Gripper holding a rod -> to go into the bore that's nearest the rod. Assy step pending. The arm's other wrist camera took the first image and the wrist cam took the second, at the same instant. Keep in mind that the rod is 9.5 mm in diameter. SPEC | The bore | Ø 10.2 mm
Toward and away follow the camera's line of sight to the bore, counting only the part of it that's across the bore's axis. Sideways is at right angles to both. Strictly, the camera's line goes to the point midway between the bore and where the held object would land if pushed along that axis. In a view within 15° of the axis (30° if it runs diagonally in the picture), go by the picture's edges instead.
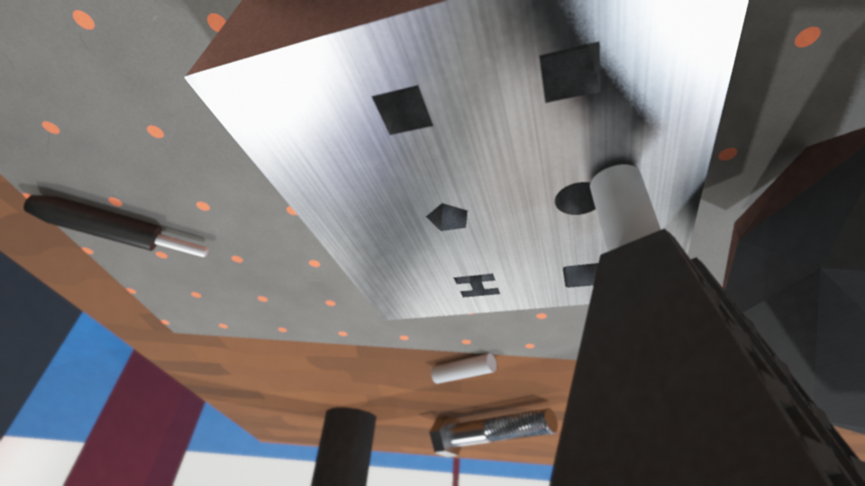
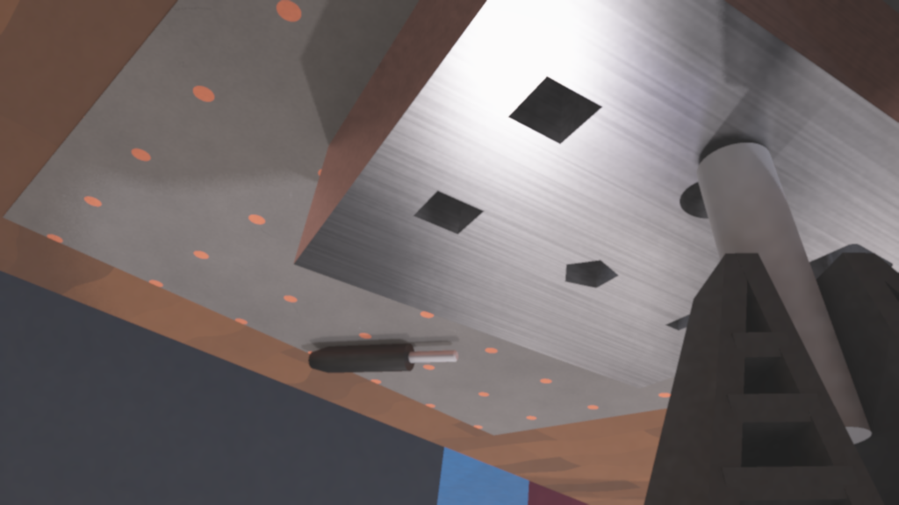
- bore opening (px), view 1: (579, 199)
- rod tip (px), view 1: (615, 181)
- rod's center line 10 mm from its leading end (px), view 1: (628, 223)
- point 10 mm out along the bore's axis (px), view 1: (586, 236)
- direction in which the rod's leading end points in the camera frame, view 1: [-0.02, -0.85, 0.53]
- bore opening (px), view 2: (715, 198)
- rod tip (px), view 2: (732, 166)
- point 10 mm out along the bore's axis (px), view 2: (723, 255)
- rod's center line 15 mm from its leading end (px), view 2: (762, 260)
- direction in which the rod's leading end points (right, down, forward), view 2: [-0.02, -0.85, 0.53]
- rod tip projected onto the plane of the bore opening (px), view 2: (732, 162)
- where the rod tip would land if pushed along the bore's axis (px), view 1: (614, 178)

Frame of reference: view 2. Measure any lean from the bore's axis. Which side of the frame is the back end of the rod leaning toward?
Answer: Right

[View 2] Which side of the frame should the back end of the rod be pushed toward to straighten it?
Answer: Left

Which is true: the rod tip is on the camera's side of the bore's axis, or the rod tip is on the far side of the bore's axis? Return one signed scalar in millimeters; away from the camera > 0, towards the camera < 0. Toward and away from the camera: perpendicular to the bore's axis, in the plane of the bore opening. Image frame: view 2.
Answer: -7.7

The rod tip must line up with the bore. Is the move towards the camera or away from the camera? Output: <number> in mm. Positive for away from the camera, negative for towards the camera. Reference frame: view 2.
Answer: +7.7

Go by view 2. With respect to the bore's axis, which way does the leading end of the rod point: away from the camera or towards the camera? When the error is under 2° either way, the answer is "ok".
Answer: towards

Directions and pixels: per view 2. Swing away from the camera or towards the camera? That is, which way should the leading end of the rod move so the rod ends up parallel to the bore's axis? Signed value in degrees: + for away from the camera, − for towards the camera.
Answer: +3
